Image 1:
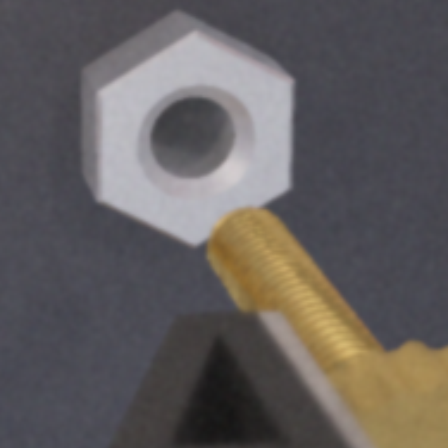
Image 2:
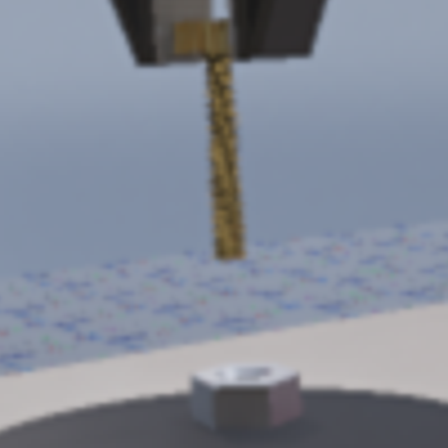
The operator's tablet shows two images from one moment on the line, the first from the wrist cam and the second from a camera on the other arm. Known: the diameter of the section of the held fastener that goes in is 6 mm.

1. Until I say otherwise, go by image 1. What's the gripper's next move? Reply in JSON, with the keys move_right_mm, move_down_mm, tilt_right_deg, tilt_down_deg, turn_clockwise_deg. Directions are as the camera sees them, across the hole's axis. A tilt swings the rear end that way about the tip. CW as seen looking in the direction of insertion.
{"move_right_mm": 0.8, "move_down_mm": -1.4, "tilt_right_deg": 0, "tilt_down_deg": 0, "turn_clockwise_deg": 0}
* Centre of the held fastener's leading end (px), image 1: (245, 242)
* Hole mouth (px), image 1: (196, 143)
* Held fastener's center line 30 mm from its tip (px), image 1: (375, 421)
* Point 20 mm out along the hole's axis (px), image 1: (258, 224)
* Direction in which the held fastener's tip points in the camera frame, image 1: [-0.06, -0.32, 0.95]
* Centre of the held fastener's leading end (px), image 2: (229, 258)
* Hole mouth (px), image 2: (244, 372)
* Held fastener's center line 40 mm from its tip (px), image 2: (215, 21)
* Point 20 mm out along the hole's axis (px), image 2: (238, 257)
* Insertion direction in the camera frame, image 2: [0.07, 0.97, 0.25]
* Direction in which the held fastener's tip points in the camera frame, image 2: [0.07, 0.97, 0.25]
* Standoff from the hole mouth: 19.9 mm
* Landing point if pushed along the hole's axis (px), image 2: (235, 374)
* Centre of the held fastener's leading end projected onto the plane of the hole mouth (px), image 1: (185, 159)

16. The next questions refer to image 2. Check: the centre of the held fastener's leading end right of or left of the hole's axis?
Left
